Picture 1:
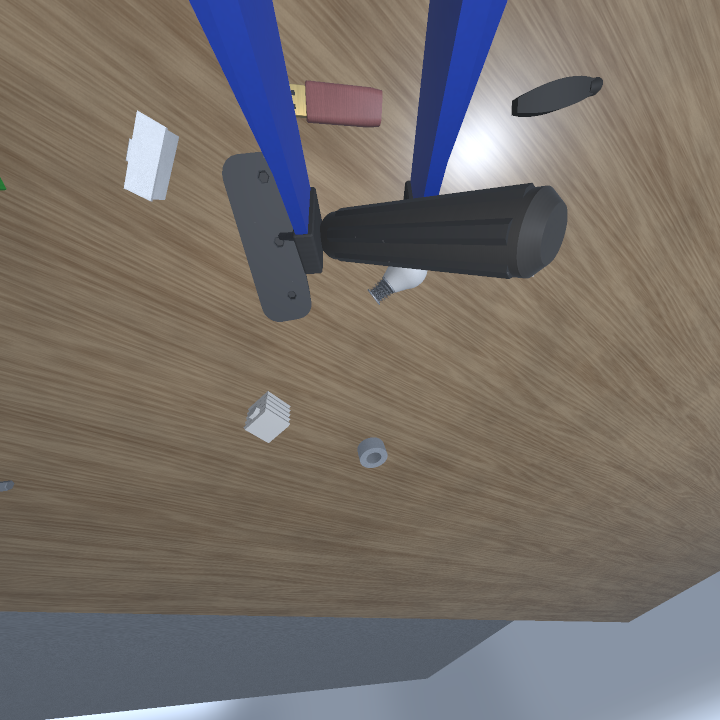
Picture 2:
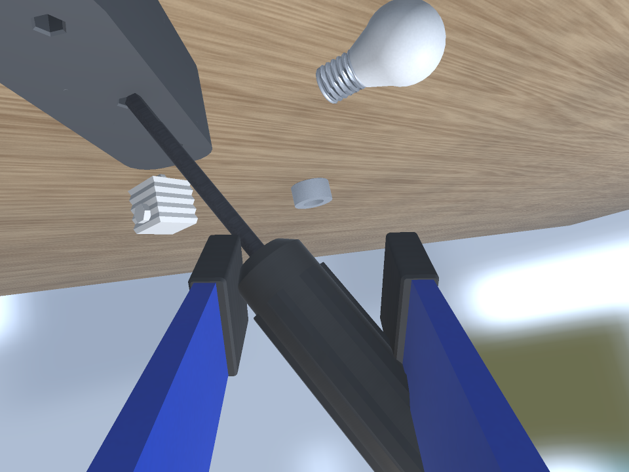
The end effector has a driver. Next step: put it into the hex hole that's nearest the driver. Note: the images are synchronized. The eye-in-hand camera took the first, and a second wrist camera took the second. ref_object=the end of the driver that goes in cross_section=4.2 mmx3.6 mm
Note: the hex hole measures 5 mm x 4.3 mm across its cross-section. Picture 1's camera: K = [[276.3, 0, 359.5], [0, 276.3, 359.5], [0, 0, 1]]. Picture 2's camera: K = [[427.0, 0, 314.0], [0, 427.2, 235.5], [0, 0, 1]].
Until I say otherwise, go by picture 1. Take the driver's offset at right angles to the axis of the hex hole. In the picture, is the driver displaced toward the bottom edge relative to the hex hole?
No
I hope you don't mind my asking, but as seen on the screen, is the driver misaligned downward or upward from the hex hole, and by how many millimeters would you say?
Upward, 2.9 mm
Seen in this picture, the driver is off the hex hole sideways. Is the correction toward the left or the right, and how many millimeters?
Toward the left, 1.8 mm
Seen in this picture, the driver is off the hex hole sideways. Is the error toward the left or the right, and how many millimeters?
Toward the right, 1.8 mm
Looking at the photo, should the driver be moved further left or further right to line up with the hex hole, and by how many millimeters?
Further left, 1.8 mm
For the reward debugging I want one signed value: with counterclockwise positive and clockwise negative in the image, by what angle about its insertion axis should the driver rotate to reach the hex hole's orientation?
20°
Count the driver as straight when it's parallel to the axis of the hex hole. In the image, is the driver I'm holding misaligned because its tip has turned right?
No
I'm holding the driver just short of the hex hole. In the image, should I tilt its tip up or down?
Up
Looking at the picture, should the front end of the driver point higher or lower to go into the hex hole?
higher
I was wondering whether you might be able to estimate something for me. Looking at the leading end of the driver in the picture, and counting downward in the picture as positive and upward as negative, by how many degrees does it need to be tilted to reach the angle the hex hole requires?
-4°
